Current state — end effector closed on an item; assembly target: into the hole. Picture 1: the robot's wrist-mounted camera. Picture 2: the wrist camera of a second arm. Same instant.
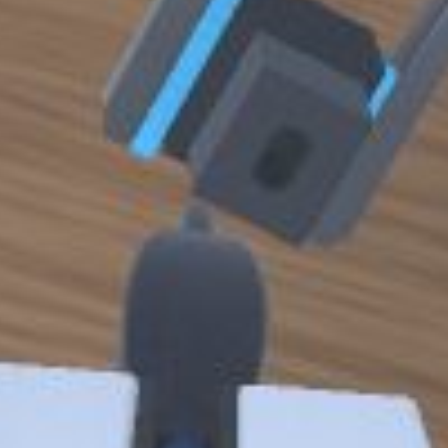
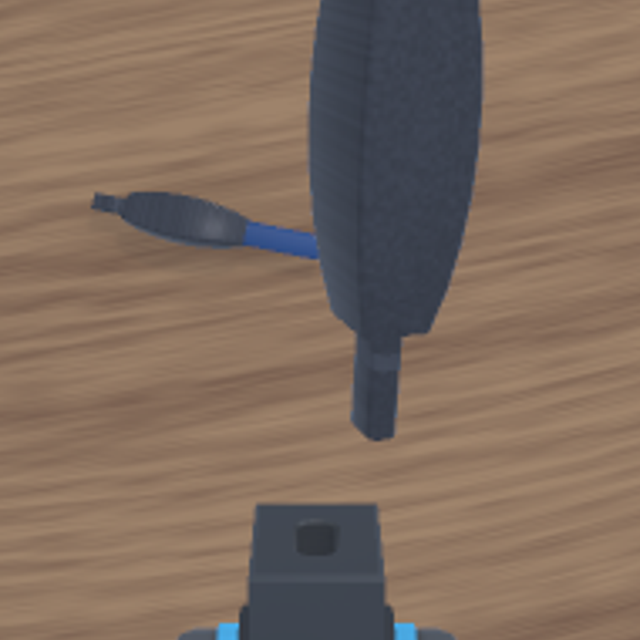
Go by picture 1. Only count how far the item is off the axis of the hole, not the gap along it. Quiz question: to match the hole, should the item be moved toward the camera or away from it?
Toward it
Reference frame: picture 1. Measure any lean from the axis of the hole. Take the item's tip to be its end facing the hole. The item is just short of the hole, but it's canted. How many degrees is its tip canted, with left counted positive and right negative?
-2.4°
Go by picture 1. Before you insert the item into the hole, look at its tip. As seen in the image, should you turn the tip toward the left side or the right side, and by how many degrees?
The left side, 2.4 degrees
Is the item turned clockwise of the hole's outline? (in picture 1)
No.
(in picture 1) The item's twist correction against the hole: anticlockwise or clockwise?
The twist correction is clockwise.
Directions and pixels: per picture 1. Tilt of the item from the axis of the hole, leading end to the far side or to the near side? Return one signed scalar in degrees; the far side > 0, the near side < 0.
1.2
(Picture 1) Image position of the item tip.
(196, 231)
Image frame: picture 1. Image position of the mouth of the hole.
(282, 160)
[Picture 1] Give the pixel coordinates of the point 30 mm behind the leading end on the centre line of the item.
(184, 407)
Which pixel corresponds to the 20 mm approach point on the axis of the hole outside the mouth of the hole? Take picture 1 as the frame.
(299, 261)
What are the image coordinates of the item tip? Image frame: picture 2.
(372, 429)
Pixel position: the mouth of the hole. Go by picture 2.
(316, 537)
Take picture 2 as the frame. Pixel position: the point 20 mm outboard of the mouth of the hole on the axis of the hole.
(316, 283)
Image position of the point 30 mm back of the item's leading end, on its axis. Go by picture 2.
(396, 38)
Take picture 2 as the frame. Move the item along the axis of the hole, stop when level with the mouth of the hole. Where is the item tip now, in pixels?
(371, 498)
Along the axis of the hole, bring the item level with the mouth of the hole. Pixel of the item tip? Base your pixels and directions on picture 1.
(194, 201)
